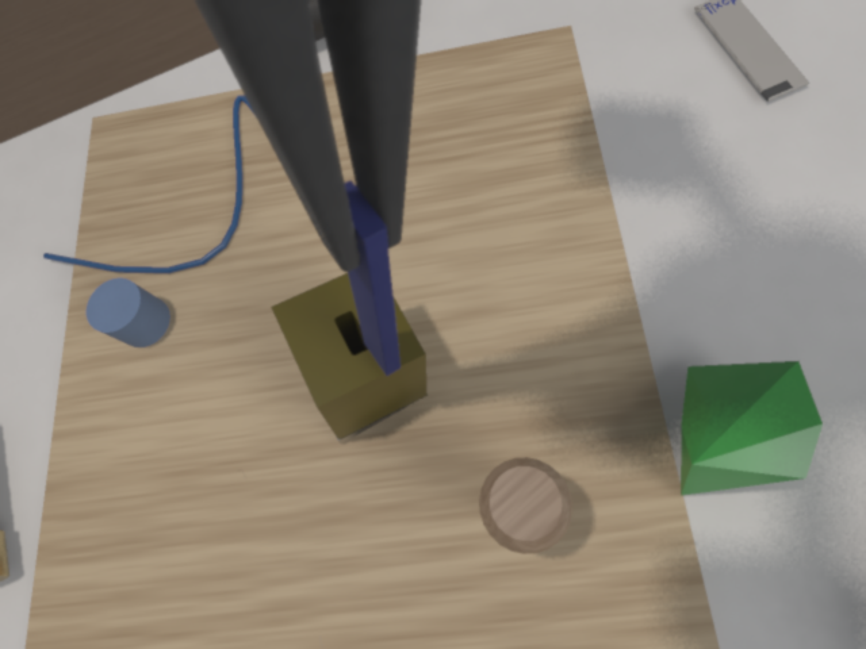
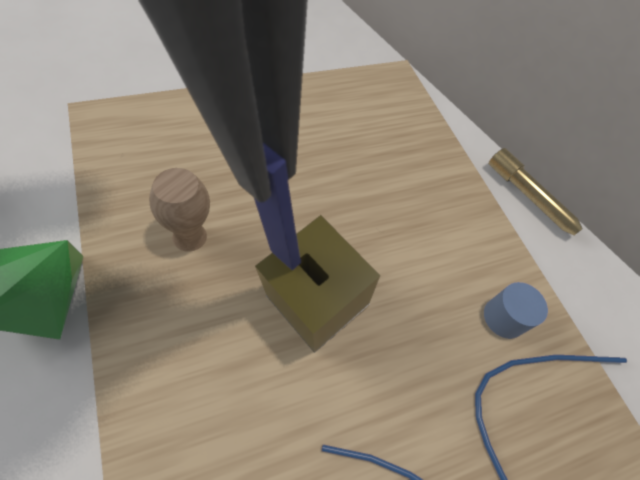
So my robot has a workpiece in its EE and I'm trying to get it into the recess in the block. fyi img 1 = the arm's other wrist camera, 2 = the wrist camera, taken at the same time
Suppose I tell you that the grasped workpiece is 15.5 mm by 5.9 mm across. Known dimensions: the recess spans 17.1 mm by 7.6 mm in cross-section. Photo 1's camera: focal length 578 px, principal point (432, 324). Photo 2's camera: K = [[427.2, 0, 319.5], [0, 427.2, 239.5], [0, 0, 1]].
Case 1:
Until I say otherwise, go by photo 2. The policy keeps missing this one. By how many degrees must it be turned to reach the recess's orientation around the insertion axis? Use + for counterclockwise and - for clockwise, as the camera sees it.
-6°
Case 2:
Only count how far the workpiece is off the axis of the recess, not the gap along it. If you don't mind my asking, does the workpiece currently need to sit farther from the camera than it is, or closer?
closer
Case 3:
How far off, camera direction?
7.9 mm too far from the camera.
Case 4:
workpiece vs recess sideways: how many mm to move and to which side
12.2 mm, right
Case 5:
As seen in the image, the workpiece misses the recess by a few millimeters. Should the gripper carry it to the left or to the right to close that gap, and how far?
To the right, 12.2 mm
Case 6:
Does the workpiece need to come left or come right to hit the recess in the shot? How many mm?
Right, 12.2 mm
